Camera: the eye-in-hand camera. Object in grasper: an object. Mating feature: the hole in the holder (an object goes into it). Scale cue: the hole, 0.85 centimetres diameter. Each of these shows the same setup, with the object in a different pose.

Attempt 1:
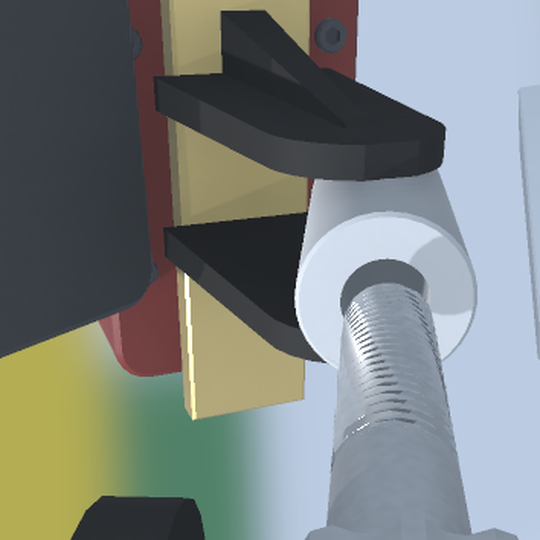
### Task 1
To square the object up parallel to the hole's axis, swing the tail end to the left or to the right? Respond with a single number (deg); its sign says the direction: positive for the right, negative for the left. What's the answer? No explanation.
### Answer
+1
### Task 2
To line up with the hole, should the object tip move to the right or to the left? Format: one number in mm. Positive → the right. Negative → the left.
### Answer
0
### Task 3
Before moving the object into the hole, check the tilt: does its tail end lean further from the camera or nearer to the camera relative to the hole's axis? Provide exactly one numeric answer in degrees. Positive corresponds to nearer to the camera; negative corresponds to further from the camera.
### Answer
+3
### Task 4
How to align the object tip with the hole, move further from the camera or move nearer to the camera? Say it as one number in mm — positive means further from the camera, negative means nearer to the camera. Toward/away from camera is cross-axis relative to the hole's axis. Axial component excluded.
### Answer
0
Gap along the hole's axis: 6 mm

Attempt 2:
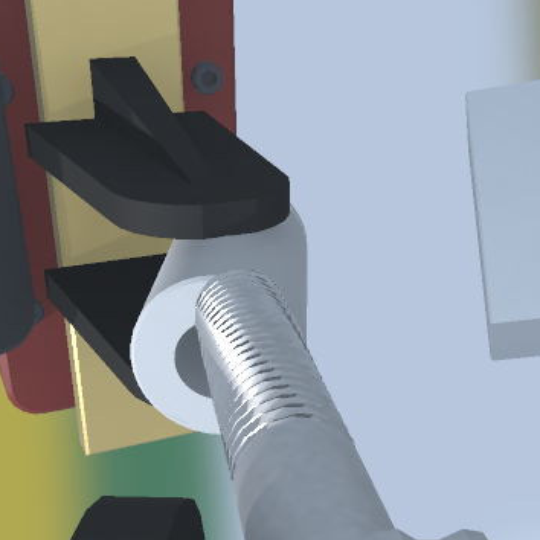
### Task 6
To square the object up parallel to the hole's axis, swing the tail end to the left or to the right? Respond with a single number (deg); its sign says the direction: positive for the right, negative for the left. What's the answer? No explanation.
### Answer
-11
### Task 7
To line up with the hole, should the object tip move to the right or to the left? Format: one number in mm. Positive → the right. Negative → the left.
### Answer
-1
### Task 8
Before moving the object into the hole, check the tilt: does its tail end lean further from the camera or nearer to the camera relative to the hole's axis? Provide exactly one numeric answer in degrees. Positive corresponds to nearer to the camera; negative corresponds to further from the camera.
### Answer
+3
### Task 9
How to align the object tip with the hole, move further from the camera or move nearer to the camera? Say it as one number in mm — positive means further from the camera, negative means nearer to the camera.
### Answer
+8
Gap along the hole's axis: 6 mm
